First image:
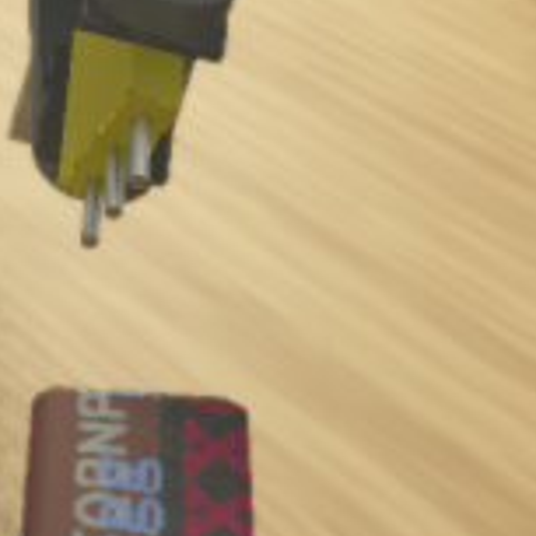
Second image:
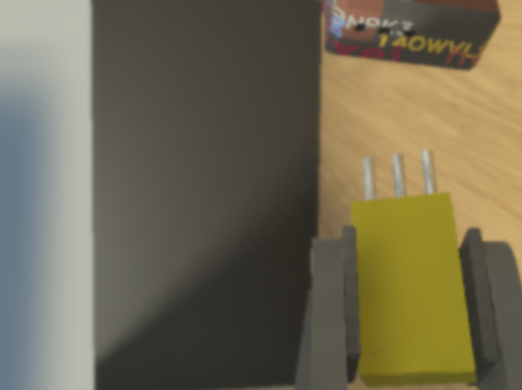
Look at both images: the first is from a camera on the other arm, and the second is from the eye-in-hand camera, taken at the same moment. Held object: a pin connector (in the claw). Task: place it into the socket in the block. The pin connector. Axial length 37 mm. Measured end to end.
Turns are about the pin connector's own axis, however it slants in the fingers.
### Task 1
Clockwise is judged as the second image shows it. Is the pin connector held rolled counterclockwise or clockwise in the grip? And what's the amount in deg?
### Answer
counterclockwise, 13°
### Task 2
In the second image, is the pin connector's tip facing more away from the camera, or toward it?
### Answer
away
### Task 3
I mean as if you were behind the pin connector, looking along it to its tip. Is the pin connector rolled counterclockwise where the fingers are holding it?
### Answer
yes
